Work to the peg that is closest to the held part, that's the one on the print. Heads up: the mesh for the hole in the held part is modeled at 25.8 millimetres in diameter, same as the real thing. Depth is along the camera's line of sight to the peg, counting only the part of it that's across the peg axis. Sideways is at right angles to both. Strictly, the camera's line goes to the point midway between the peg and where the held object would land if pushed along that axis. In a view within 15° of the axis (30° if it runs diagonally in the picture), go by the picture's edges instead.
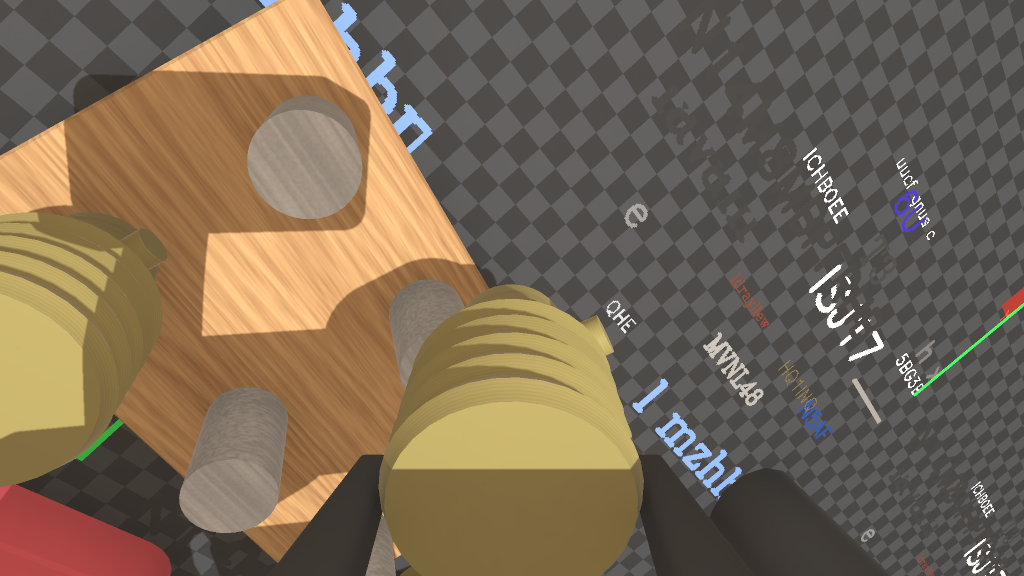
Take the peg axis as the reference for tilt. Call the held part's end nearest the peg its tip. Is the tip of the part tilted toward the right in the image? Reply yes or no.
yes
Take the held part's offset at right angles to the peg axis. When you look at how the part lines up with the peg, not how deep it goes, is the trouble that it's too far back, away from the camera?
No
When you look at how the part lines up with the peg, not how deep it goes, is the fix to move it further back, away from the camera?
Yes
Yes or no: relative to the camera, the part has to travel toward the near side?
No
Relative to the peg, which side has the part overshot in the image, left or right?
Right
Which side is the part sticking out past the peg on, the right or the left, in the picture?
right
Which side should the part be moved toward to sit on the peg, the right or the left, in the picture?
left
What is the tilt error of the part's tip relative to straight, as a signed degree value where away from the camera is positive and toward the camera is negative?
+7°
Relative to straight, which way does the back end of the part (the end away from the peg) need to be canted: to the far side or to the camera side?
Far side
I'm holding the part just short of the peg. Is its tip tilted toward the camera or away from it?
Away from the camera.
